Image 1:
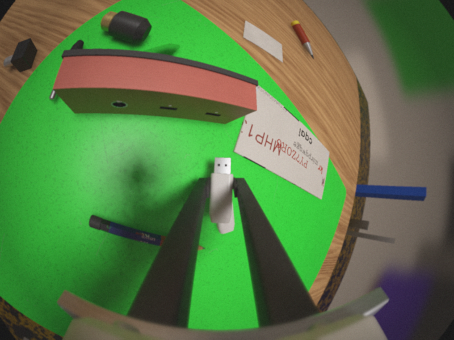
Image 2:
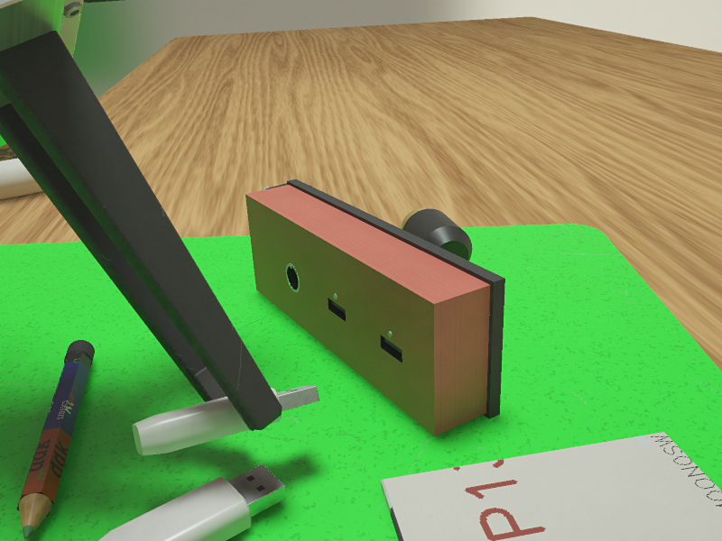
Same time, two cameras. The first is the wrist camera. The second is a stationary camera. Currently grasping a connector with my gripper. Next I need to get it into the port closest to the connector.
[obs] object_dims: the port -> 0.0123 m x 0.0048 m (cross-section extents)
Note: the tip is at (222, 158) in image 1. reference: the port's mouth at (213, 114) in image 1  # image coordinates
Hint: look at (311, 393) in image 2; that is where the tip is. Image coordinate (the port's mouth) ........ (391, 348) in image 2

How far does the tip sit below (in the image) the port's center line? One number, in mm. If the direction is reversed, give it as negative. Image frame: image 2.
+4.3
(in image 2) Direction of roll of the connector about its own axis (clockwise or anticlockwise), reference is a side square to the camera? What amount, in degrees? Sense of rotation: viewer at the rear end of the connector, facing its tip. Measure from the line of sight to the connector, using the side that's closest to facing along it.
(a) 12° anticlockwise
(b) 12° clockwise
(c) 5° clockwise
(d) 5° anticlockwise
c
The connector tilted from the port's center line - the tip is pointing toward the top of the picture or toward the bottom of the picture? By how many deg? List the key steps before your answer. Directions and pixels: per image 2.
Tip at (311, 393)
30 mm back along its center line: (208, 420)
If it were straight, that would be at (212, 430)
The difference has a component of 10.3 px toward the top of the picture
At about 3.77 px/mm, that's 10.3 / 3.77 = 2.7 mm
Its rear end leans asin(2.7 / 30) = 5° that way, so its tip points toward the bottom of the picture
So: 5° down
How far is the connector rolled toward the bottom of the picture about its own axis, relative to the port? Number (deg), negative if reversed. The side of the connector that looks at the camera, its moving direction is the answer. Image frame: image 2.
-29
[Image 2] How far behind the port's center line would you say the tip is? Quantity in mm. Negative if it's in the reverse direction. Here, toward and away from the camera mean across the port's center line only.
-7.1
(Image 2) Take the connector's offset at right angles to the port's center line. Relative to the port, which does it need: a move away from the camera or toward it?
away
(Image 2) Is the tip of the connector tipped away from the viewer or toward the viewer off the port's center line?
Toward
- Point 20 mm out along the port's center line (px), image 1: (212, 139)
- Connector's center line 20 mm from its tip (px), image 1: (221, 184)
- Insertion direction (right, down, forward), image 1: [0.00, -1.00, 0.00]
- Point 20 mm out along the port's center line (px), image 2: (336, 368)
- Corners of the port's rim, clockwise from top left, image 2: (380, 334), (402, 350), (402, 363), (380, 347)
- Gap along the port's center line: 33.3 mm
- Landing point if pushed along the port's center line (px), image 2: (406, 357)
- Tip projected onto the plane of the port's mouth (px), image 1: (222, 115)
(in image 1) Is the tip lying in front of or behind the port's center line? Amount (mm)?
3.3 mm behind
